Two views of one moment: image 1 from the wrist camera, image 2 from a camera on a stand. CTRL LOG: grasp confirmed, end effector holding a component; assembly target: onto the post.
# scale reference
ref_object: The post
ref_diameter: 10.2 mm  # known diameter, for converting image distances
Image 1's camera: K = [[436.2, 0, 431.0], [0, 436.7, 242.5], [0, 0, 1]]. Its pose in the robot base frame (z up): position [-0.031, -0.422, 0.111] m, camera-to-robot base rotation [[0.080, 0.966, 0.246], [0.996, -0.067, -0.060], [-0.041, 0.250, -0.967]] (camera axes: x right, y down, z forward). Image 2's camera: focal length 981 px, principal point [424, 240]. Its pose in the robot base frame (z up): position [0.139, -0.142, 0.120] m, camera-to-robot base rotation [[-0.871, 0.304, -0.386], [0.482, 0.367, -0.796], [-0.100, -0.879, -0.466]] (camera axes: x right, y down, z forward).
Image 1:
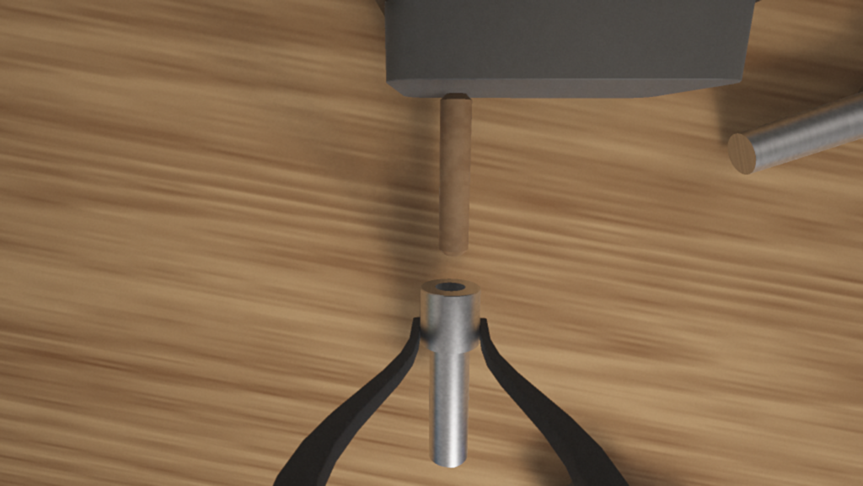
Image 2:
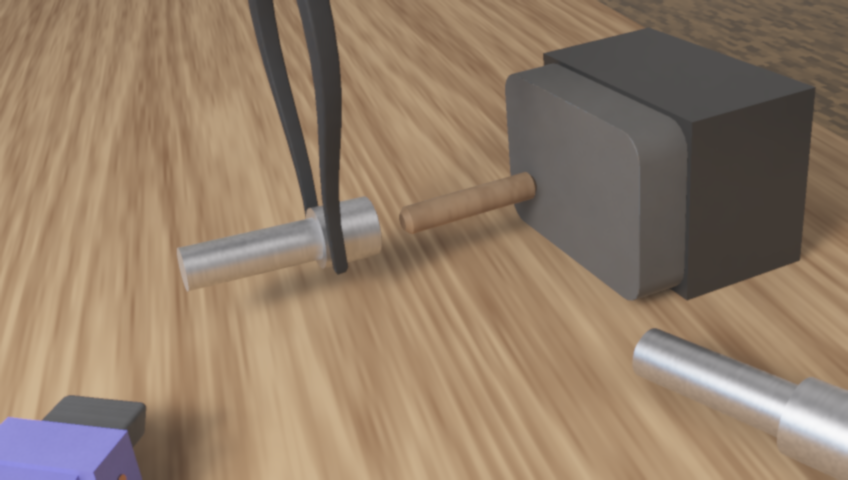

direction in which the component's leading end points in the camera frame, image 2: [0.91, -0.22, 0.35]
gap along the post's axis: 11 mm
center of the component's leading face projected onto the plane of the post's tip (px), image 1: [451, 255]
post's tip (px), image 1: [453, 253]
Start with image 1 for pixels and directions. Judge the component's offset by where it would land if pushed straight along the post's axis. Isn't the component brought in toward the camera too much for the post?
Yes
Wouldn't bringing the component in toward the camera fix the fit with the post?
No
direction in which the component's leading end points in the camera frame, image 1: [0.00, -0.98, -0.20]
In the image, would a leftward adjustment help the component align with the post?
No
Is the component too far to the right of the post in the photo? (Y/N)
N
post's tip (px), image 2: [402, 221]
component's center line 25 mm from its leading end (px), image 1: [449, 353]
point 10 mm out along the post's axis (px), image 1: [452, 281]
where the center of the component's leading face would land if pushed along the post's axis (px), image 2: [400, 216]
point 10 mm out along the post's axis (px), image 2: [376, 229]
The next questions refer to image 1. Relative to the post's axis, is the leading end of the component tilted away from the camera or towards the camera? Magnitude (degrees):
3° away
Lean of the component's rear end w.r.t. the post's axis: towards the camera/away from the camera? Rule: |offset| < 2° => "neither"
towards
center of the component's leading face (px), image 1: [450, 286]
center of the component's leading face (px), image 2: [370, 225]
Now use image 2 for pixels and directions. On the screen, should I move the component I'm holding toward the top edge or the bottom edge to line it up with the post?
bottom
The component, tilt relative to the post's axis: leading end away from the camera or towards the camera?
away
